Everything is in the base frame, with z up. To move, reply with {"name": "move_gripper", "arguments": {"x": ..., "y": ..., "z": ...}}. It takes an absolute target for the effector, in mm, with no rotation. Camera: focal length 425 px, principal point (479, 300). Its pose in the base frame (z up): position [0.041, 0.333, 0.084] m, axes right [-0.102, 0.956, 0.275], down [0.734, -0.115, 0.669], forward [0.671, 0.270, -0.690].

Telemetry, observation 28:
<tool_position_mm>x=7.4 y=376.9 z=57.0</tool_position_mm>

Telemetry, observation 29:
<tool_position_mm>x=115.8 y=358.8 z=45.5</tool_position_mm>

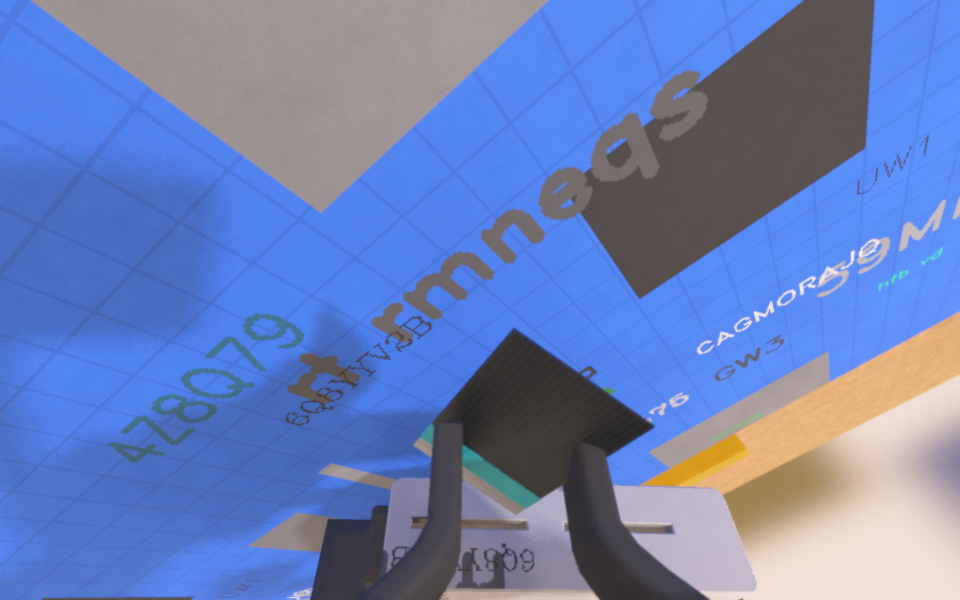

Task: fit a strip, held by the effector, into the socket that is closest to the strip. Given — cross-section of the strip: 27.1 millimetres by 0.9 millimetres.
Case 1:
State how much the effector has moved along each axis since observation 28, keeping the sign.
x=108.4 y=-18.1 z=-11.5
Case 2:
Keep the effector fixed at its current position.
{"name": "move_gripper", "arguments": {"x": 115.8, "y": 358.8, "z": 45.5}}
